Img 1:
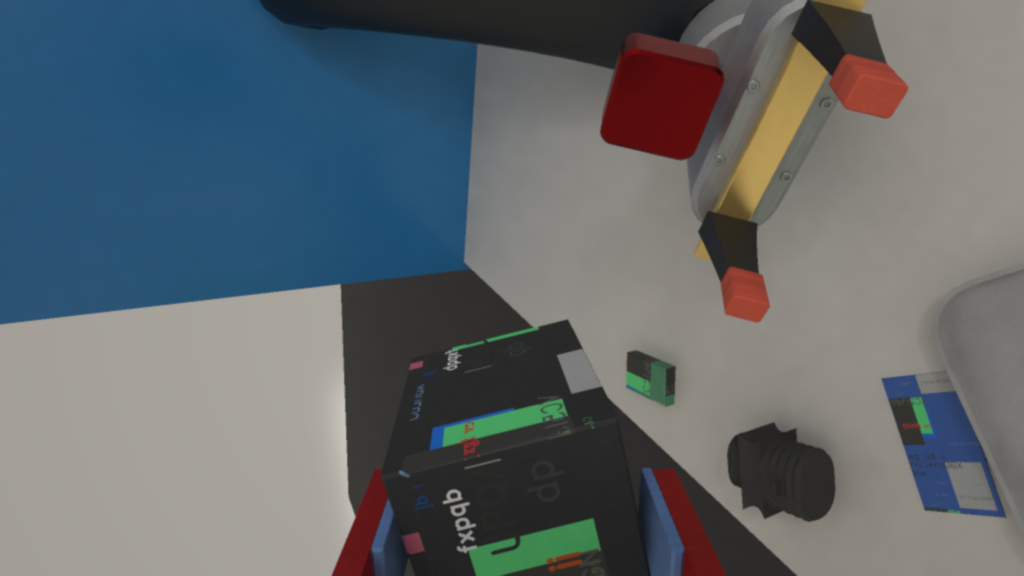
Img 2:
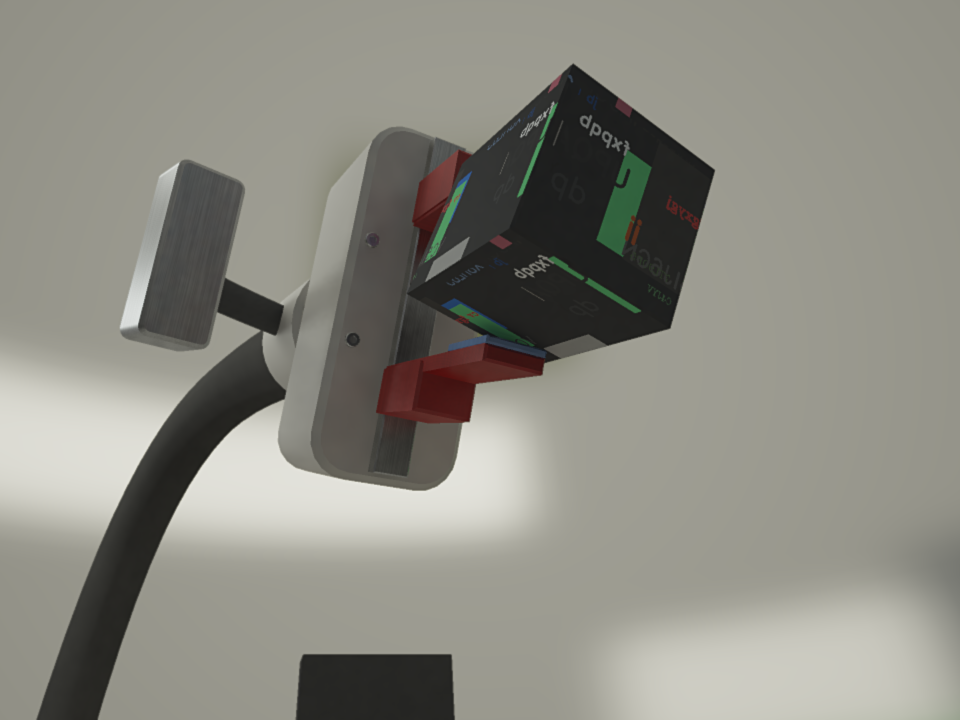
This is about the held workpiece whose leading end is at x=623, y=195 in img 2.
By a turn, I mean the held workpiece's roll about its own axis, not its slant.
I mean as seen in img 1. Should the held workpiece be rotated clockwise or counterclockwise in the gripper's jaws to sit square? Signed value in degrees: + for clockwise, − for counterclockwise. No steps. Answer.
13

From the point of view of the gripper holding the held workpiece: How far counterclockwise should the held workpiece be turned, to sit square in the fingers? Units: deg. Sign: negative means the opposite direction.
-13

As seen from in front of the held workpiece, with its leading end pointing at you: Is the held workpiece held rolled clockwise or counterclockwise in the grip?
Clockwise

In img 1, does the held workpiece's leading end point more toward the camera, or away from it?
Away

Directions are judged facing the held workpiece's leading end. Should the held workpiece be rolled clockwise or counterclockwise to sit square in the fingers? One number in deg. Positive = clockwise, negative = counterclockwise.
-13
